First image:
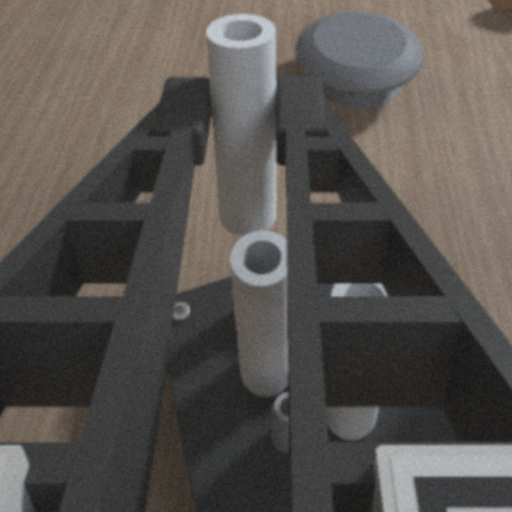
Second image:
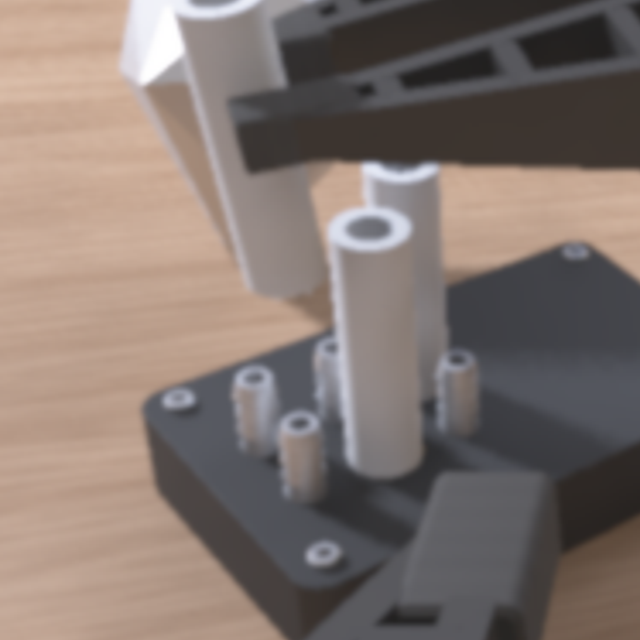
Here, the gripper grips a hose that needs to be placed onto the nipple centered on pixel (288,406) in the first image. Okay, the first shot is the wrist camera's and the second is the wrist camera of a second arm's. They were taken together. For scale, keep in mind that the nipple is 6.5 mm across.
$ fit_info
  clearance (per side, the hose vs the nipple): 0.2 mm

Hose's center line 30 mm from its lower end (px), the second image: (237, 81)

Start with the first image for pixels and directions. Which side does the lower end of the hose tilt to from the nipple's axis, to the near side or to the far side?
Near side
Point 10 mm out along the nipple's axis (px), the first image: (288, 381)
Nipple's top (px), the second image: (457, 360)
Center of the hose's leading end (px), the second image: (288, 276)

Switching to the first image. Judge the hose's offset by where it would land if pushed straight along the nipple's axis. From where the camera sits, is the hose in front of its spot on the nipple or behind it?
behind
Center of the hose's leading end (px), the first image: (247, 215)
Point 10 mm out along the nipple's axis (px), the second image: (455, 307)

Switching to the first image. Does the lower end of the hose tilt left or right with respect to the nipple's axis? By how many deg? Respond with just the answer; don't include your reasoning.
Left, 1 deg
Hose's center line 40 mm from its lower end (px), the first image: (241, 38)
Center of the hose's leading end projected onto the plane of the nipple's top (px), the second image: (303, 417)
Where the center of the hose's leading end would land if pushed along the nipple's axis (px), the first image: (251, 286)

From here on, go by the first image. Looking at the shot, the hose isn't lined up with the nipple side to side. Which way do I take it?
Right

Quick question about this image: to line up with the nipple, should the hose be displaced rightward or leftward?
It should be displaced rightward.
